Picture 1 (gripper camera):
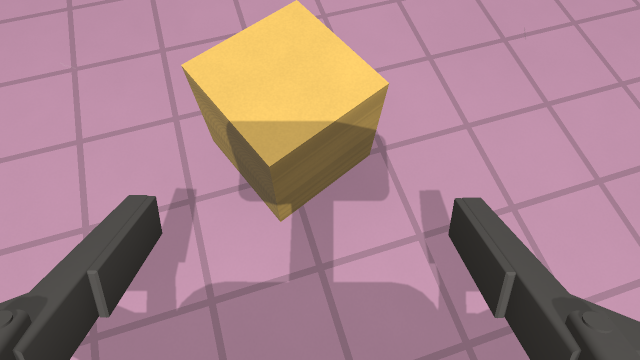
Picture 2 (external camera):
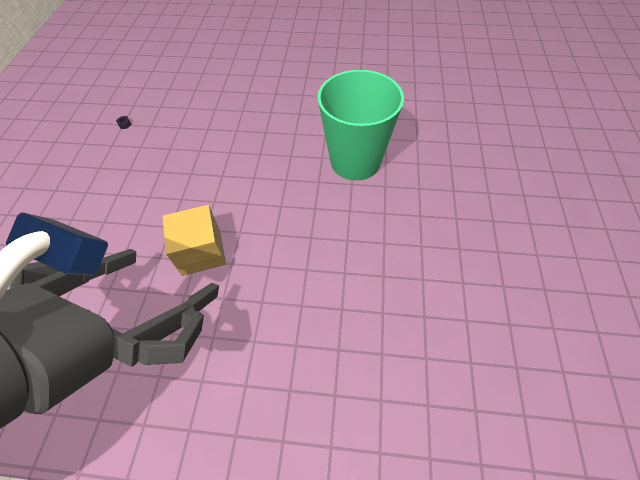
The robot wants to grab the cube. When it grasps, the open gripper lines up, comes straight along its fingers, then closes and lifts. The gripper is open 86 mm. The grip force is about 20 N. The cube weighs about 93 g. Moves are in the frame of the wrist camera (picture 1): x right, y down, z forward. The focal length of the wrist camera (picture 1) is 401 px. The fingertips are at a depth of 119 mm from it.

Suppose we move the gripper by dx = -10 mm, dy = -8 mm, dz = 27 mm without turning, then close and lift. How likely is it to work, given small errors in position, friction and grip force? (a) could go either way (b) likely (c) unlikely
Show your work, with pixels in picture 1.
Open fingertips: (163, 185) and (399, 186)
Their height above the table: 14 mm
Way in: clear.
The fingers overlap it by 16 mm from their tips.
They meet a corner or a slope.
That's too steep for friction to hold.
Answer: c

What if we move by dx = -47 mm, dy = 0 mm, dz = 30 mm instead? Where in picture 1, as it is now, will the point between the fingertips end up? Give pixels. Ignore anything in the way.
(181, 208)

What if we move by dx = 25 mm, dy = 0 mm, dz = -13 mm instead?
(400, 220)
